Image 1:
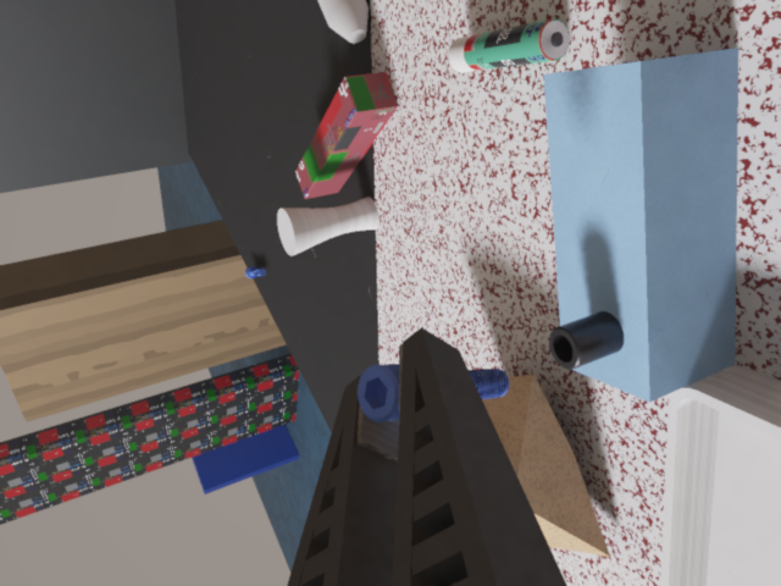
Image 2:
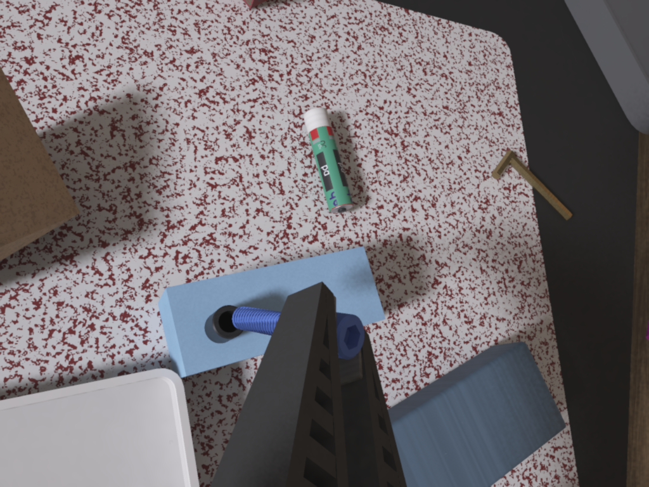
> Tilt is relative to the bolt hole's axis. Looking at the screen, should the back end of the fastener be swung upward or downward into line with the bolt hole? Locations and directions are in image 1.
downward

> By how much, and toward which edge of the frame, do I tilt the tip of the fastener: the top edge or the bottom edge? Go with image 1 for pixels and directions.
8° toward the top edge

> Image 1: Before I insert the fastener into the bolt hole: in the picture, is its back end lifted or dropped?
Lifted

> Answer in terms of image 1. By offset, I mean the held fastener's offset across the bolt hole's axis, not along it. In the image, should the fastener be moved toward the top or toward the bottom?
Top

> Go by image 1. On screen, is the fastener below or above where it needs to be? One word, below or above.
below

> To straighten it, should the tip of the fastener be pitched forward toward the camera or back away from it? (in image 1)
The tip should be pitched forward toward the camera.

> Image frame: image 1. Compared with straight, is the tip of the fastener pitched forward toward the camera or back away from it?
The tip is pitched back away from the camera.
